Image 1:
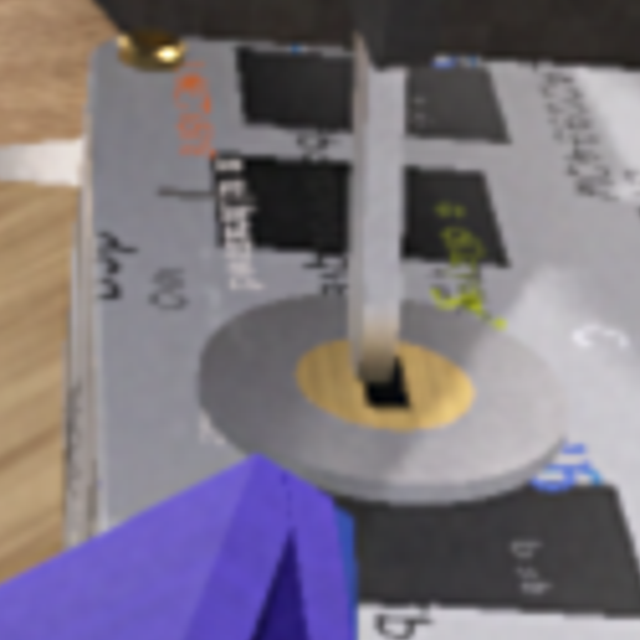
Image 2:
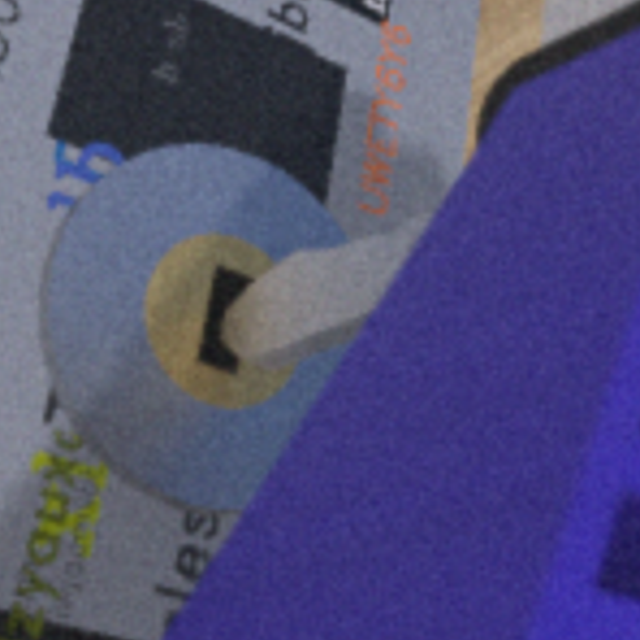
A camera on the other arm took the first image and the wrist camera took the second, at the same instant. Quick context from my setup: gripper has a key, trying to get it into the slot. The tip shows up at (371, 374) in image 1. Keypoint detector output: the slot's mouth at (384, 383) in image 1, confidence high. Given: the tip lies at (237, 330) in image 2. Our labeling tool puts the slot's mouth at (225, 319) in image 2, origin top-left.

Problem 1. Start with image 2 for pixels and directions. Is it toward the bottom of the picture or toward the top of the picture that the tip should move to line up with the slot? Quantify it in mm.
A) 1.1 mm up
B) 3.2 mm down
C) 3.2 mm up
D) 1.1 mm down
A
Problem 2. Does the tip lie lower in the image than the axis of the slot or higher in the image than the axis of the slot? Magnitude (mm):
1.1 mm lower
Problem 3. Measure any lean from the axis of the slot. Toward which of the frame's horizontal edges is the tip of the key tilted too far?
Toward the top edge
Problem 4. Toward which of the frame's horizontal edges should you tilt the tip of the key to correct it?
Toward the bottom edge
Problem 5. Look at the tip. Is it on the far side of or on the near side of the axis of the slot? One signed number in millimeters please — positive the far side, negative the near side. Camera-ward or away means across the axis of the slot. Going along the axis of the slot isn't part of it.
0.2
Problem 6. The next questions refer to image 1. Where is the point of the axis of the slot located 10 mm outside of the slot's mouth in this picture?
(404, 258)
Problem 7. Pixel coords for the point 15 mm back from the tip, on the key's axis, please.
(378, 184)
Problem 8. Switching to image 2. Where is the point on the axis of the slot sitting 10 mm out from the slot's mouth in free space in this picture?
(301, 276)
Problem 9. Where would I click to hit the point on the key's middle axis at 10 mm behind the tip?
(326, 293)
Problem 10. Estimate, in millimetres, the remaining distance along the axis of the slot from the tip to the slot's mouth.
0.3 mm
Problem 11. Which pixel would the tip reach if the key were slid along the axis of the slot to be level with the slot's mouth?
(235, 331)
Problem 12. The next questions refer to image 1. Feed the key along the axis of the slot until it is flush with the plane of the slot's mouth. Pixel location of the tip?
(370, 378)
